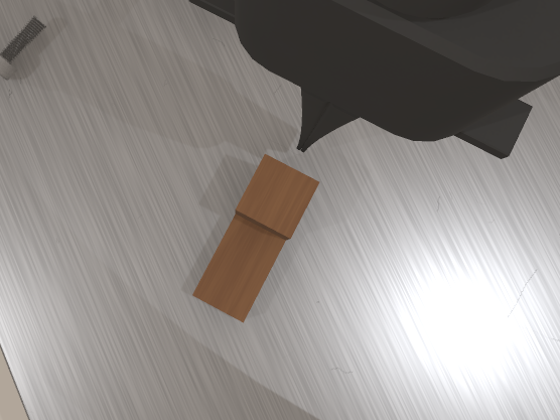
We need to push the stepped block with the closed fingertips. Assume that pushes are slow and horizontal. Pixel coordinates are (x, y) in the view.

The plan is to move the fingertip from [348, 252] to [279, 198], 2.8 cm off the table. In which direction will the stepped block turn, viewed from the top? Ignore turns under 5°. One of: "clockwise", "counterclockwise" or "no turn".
counterclockwise

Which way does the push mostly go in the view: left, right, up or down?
left
